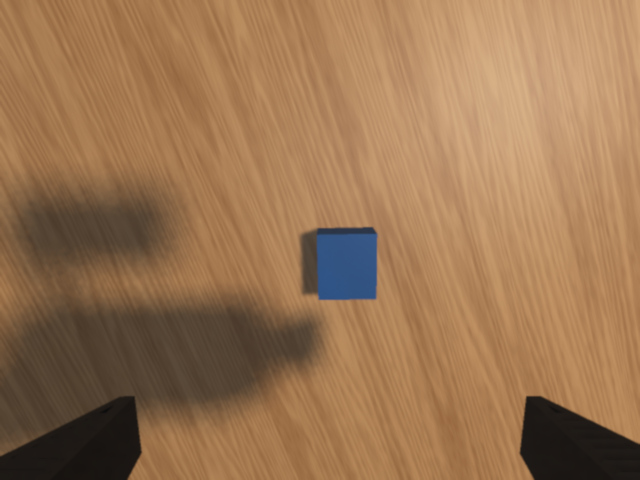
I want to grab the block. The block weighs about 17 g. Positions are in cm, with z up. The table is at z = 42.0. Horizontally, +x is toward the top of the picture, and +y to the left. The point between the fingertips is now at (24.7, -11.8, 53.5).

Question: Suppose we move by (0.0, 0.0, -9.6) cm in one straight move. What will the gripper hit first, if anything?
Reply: Nothing
